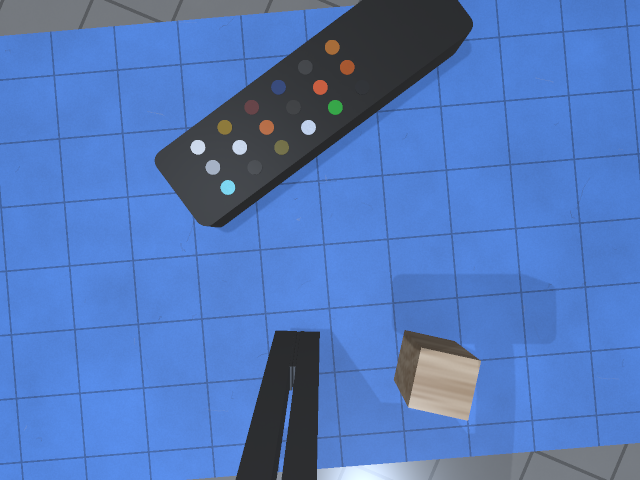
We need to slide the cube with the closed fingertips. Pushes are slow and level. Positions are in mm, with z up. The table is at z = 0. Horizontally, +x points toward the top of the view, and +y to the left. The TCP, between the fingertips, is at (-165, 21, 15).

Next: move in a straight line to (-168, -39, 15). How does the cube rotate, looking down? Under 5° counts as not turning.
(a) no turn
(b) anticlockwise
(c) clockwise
c
